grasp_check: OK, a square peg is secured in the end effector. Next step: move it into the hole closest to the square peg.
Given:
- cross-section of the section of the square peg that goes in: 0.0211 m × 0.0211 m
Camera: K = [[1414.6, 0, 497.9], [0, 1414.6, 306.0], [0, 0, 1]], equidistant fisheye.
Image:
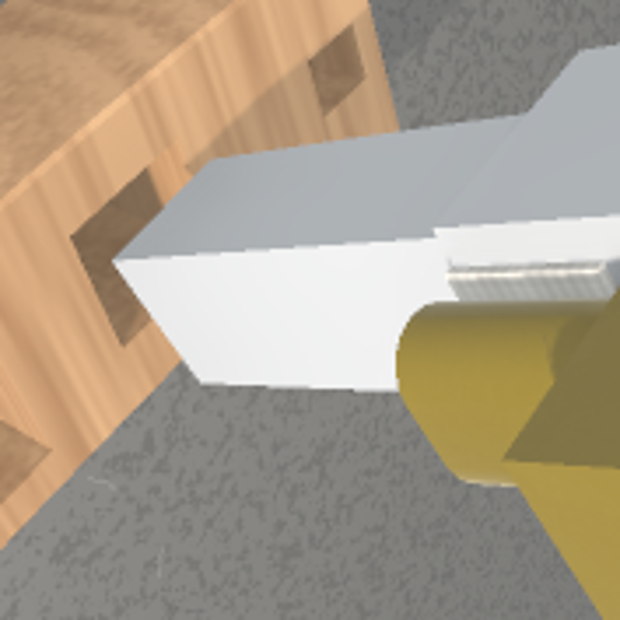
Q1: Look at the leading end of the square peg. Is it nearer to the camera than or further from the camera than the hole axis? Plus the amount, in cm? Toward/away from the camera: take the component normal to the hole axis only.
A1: Nearer, 0.10 cm
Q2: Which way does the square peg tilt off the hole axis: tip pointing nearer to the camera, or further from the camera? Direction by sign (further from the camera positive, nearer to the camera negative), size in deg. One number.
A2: 15.9
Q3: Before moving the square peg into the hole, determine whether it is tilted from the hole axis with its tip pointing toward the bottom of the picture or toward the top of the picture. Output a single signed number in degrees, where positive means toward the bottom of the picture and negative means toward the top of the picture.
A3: 15.3
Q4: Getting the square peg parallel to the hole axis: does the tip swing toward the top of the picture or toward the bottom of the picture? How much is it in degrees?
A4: Up, 15.3°
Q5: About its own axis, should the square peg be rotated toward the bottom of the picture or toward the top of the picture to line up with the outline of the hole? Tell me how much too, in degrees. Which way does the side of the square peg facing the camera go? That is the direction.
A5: 0.0°
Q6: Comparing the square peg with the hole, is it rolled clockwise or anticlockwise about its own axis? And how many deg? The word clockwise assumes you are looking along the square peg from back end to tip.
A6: 0.0°
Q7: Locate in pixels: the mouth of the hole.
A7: (149, 244)
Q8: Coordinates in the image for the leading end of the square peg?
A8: (205, 270)
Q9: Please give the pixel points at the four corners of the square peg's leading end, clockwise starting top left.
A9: (211, 159), (290, 279), (200, 383), (111, 261)
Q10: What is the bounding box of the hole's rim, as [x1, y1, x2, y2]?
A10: [69, 138, 220, 348]
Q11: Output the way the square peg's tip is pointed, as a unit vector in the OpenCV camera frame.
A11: [-0.75, 0.02, 0.66]
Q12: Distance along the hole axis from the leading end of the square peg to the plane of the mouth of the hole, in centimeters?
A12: 1.21 cm
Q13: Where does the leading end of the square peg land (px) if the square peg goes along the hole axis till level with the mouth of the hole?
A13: (144, 244)
